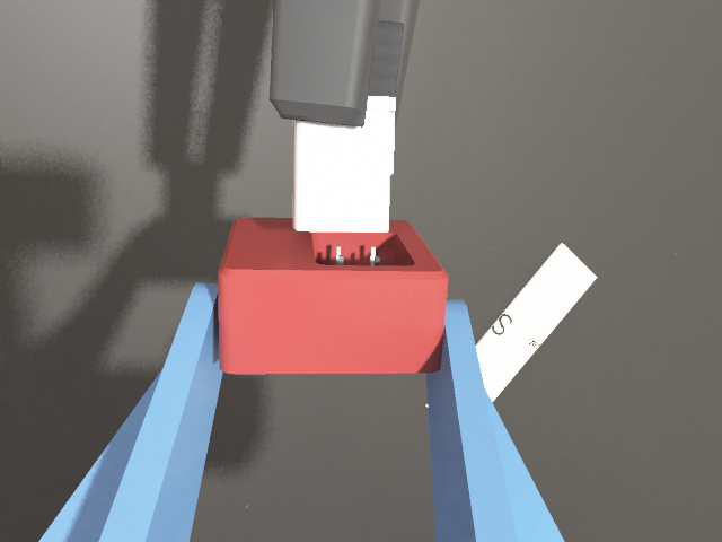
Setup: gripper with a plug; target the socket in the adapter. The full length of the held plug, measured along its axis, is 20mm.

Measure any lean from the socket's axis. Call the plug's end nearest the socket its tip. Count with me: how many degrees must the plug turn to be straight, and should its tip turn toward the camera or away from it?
12 degrees, away from the camera.

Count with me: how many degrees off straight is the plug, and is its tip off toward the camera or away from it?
12 degrees, toward the camera.

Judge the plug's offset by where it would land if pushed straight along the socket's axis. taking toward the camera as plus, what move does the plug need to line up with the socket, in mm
+1 mm

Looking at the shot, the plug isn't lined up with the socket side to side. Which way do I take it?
Right
